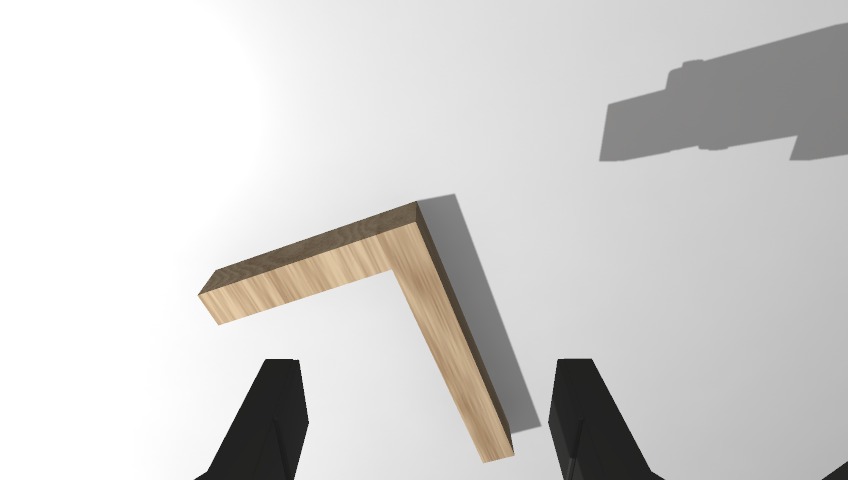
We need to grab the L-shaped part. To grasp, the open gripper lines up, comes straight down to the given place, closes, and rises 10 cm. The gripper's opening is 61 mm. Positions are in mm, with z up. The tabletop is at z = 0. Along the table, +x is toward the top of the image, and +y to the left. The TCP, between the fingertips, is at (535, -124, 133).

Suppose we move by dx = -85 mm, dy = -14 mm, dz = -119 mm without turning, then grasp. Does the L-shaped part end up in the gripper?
Yes.

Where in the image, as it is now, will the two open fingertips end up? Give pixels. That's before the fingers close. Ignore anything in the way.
(396, 347) and (510, 347)

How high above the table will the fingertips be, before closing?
14 mm

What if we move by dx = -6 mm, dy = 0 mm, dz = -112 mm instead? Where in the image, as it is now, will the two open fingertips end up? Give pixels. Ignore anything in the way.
(359, 220) and (495, 220)

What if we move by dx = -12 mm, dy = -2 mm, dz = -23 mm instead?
(331, 364) and (535, 363)
